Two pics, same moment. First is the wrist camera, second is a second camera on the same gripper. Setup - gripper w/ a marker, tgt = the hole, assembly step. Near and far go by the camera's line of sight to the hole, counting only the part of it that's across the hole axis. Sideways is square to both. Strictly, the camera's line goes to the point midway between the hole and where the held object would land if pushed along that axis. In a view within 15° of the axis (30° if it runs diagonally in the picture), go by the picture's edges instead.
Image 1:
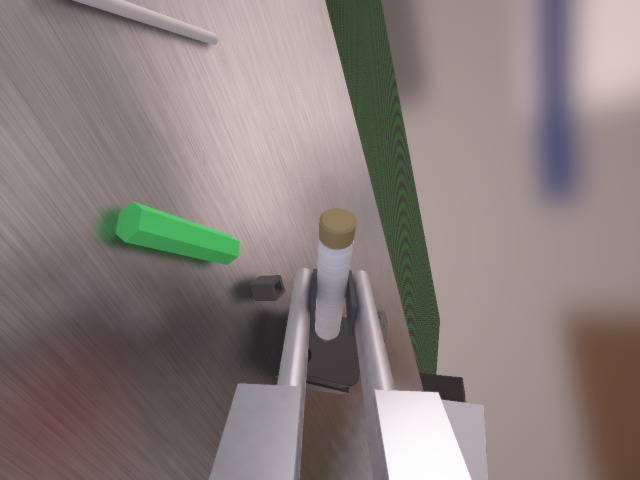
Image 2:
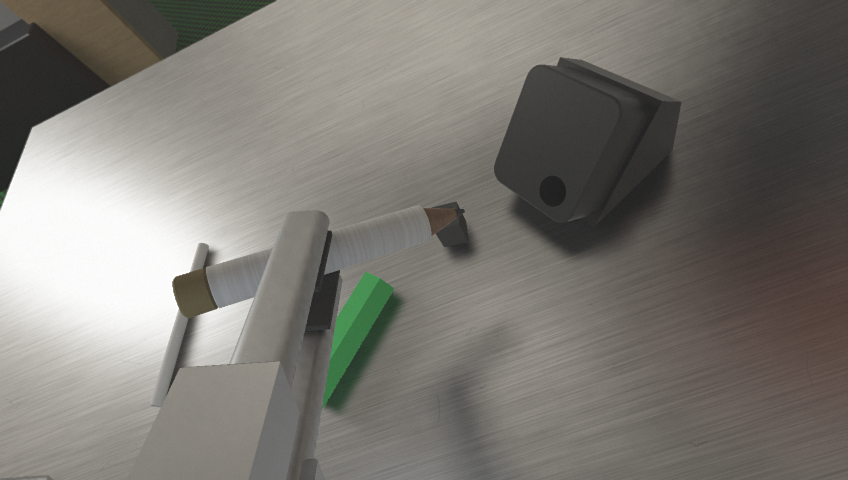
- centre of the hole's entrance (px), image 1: (302, 354)
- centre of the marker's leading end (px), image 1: (326, 341)
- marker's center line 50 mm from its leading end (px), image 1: (329, 302)
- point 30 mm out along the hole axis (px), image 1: (311, 349)
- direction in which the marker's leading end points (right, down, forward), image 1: [-0.03, 0.68, 0.74]
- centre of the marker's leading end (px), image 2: (463, 210)
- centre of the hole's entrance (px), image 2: (552, 191)
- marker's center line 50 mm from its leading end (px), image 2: (352, 244)
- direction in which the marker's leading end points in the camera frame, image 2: [0.91, -0.29, 0.31]
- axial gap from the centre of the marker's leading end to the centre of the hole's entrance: 66.8 mm
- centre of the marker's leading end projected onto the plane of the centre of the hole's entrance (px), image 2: (553, 192)
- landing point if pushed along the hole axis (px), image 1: (301, 355)

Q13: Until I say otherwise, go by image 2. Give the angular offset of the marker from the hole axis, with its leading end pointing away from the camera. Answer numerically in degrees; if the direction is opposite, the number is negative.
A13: -21

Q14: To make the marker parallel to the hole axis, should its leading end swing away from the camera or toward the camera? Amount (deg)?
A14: away, 21 degrees

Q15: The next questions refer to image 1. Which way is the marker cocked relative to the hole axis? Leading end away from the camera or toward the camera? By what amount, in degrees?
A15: away, 5 degrees
